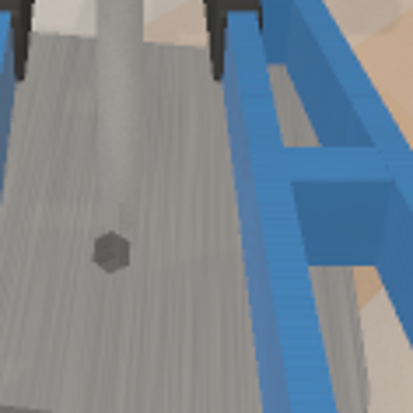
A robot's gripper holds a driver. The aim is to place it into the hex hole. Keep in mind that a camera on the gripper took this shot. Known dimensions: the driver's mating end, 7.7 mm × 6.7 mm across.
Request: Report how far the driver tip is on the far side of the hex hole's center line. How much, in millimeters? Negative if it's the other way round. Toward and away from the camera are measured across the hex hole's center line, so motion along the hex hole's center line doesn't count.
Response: -3.1
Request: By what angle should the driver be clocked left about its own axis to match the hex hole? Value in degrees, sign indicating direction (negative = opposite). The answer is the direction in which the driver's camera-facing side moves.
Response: +6.2
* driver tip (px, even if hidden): (119, 215)
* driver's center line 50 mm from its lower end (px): (119, 24)
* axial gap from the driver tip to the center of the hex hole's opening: 16.6 mm
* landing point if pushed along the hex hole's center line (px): (119, 268)
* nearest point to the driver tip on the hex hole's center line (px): (111, 199)
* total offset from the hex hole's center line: 3.4 mm
